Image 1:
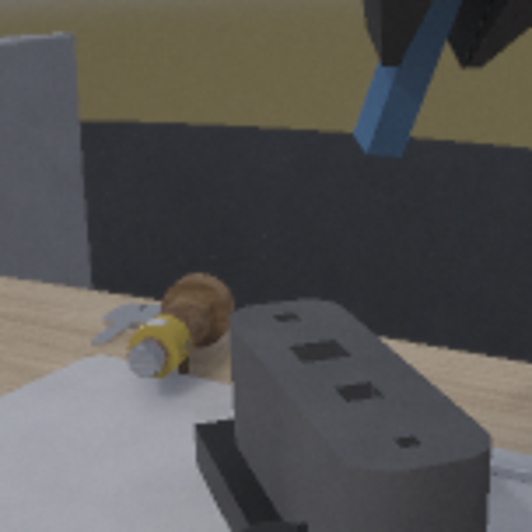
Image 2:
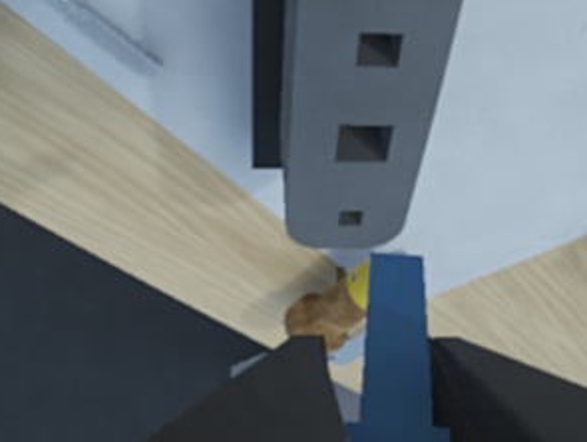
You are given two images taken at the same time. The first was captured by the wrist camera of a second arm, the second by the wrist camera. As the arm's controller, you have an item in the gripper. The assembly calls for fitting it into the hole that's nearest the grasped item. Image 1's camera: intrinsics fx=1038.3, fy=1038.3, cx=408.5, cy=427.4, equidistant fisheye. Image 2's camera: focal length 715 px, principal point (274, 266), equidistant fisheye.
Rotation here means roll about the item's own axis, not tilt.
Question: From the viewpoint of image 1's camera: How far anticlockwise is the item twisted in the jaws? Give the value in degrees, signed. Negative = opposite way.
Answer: 2
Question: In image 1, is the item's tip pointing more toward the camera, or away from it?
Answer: Away
